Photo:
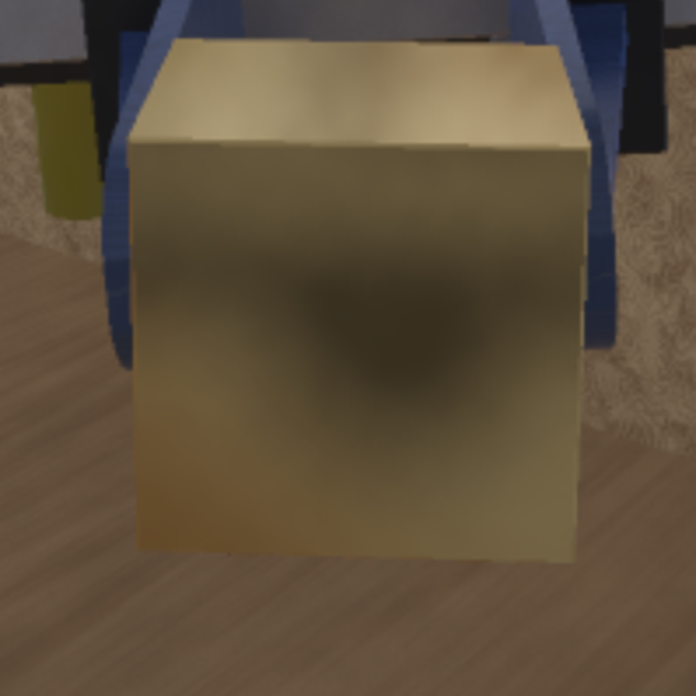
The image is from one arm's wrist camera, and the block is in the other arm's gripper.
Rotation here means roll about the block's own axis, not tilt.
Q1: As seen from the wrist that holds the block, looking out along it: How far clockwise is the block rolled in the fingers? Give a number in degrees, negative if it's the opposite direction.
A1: -4
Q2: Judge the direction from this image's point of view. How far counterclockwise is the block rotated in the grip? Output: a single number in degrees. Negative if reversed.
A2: -4
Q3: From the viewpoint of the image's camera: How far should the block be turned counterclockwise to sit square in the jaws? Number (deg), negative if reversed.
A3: 4
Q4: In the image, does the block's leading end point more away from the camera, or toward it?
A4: toward
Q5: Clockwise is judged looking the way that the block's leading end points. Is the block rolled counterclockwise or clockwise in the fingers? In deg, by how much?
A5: counterclockwise, 4 deg
